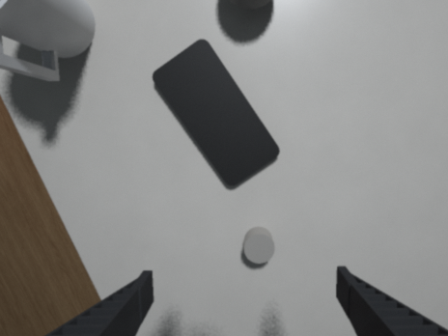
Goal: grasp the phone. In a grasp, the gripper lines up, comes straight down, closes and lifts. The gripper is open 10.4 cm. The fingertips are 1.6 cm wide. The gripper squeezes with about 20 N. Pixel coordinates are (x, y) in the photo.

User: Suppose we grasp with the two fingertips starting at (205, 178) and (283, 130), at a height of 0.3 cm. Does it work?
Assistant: Yes.
